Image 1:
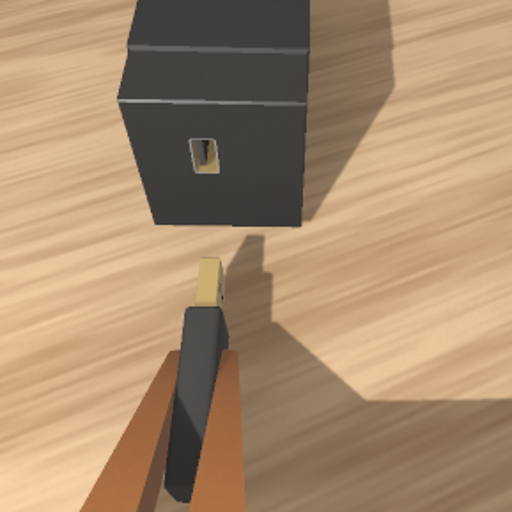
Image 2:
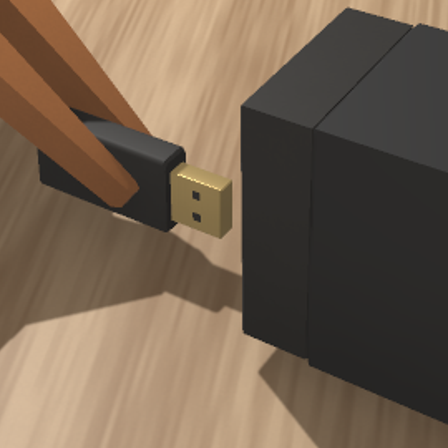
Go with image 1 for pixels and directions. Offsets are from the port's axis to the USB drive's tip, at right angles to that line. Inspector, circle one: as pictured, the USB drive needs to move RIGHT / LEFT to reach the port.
Left

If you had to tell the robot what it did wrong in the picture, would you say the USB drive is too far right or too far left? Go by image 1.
I'd say it's too far right.

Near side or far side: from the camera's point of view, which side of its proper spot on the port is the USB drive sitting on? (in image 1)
Far side

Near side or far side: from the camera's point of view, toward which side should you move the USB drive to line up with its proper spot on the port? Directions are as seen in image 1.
Near side
